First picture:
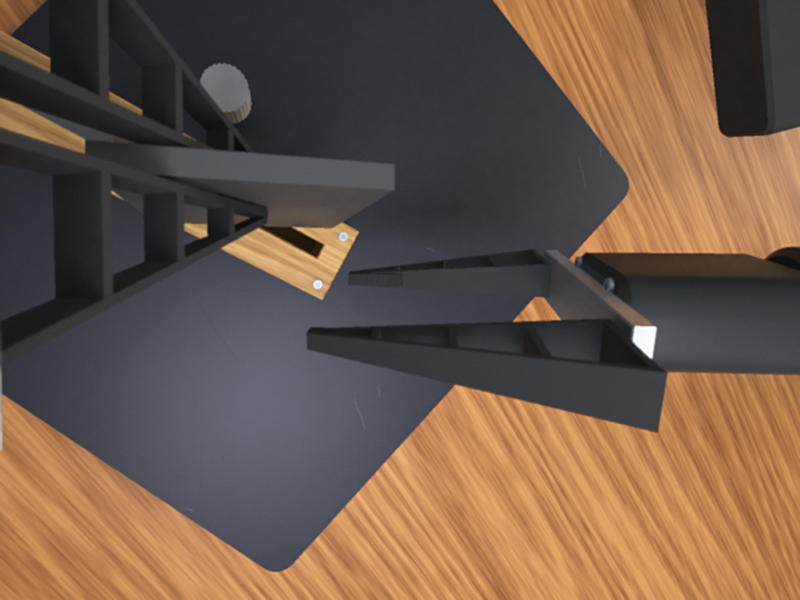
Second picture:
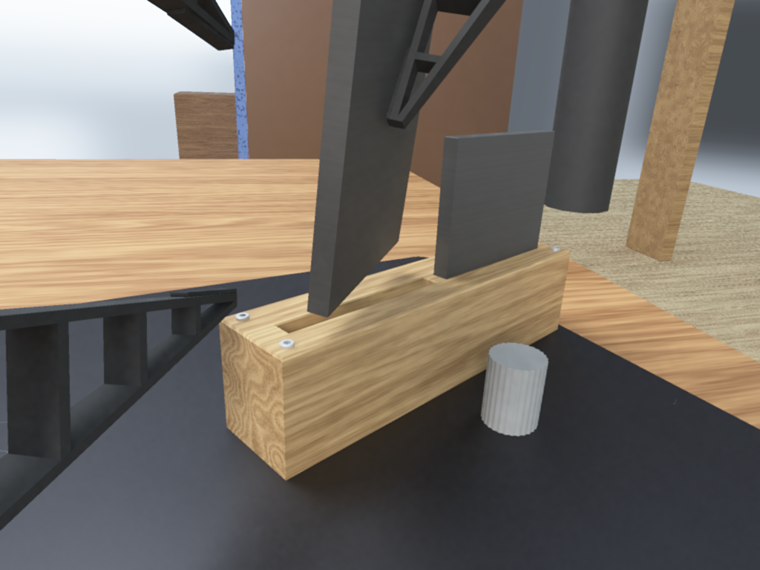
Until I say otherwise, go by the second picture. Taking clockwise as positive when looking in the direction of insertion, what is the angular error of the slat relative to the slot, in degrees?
-27°

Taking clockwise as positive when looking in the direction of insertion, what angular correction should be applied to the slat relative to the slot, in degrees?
27°

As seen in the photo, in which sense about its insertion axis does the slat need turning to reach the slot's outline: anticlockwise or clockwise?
clockwise

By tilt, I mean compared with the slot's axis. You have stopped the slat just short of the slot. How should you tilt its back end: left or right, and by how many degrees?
Left, 5°

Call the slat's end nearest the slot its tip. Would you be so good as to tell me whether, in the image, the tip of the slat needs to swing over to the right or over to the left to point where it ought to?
It needs to swing 5° over to the right.

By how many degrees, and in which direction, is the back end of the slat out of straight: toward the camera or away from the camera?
6°, toward the camera

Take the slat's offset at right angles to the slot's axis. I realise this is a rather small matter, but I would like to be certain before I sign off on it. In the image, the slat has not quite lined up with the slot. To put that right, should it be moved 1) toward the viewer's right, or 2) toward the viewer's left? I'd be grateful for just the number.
1
